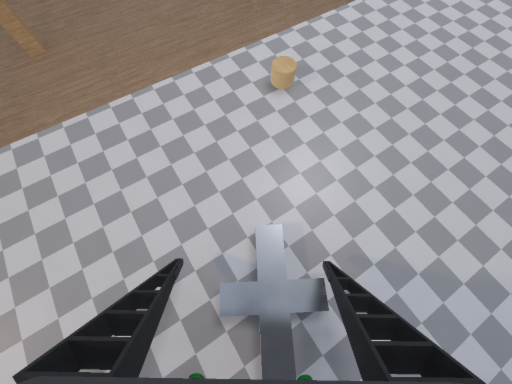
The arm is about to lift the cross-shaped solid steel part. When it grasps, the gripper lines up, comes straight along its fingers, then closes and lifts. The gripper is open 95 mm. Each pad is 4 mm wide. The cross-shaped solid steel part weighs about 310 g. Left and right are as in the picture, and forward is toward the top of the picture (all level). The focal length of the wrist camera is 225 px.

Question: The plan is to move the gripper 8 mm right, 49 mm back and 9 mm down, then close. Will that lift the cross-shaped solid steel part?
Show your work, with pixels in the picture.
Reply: Open fingertips: (190, 342) and (339, 344)
Their height above the table: 9 mm
Way in: clear.
The fingers overlap it by 8 mm from their tips.
Width at the pads: 20 mm
Once gripped, the pads press on it head-on.
Weight: about 310 g
Center of mass: (272, 296)
The pads can hold that.
Answer: Yes.
